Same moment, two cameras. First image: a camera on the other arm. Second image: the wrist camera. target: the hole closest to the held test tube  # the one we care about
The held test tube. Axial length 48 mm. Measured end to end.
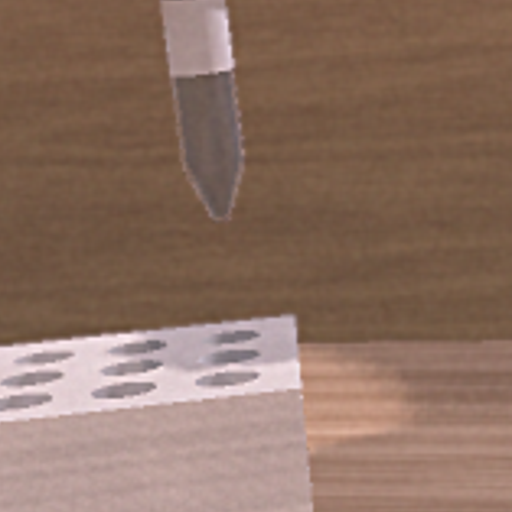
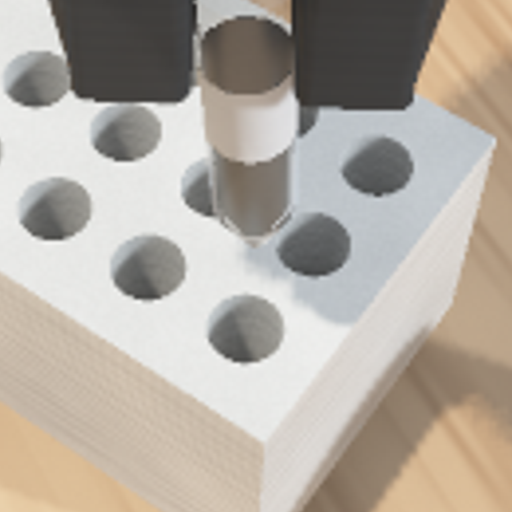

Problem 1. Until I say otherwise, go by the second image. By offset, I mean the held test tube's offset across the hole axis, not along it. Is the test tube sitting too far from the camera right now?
No
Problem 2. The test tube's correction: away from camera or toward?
Away from the camera.
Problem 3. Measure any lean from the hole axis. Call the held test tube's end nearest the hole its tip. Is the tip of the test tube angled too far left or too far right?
Too far right
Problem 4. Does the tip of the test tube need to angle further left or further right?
Further left
